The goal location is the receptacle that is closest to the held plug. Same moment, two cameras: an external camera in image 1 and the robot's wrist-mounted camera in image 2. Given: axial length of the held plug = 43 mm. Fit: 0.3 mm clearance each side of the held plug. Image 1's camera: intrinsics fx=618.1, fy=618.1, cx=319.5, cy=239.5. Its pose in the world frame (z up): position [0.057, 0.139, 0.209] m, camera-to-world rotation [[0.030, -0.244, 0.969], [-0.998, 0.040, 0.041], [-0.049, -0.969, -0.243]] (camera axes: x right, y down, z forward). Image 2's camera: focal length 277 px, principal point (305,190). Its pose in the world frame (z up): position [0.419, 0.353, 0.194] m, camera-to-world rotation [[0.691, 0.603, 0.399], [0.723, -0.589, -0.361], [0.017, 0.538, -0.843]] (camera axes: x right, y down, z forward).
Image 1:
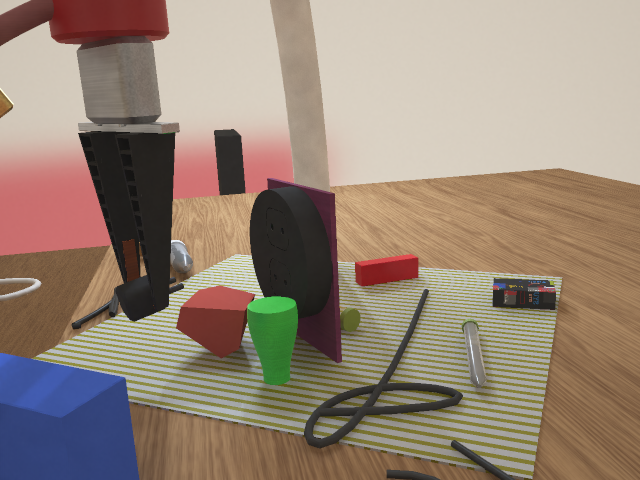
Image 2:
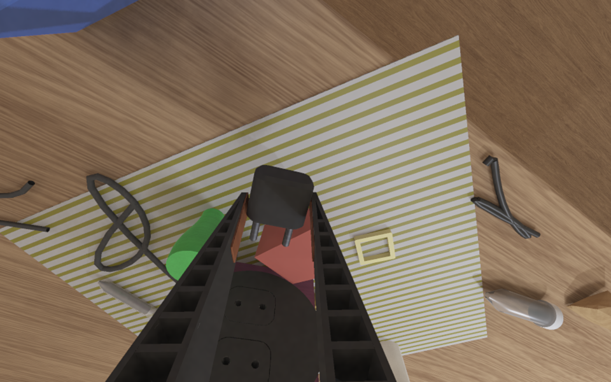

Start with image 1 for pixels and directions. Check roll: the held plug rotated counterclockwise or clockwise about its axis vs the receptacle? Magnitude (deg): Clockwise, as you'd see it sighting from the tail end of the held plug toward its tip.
0°
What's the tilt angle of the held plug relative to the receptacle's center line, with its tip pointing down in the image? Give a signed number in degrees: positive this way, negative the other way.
-11
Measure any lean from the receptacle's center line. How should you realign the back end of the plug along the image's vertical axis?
Tilt it up
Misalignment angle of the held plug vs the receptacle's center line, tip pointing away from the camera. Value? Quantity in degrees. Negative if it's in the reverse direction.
-3
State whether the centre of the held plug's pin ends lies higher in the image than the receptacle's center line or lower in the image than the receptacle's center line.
higher
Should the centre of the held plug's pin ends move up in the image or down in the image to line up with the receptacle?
down
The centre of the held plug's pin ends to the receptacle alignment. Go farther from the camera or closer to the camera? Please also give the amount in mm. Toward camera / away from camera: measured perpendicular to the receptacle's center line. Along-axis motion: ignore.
farther, 4.9 mm
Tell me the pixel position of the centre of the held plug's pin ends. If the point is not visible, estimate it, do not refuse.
(179,282)
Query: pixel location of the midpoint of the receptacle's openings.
(280,280)
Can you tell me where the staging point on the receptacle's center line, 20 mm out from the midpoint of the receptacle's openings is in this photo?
(257,285)
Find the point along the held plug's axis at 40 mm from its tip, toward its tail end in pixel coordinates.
(126,303)
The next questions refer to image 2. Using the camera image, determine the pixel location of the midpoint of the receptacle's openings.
(250,304)
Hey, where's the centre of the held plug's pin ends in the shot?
(269,242)
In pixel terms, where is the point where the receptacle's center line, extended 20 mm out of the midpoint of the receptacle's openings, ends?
(255,288)
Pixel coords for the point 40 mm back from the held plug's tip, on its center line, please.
(284,178)
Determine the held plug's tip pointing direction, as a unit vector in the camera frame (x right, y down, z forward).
[-0.25, 0.91, 0.34]
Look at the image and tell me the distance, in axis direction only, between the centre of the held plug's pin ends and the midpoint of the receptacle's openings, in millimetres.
81.6 mm
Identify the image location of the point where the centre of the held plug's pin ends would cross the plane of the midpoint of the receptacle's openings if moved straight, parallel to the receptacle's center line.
(247,322)
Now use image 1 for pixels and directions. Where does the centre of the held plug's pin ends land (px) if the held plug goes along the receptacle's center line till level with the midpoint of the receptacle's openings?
(279,262)
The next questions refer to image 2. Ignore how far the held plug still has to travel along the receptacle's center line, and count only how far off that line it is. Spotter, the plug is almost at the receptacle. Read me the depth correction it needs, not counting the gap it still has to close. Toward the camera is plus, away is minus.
-14.7 mm
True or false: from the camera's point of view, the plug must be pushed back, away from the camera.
True
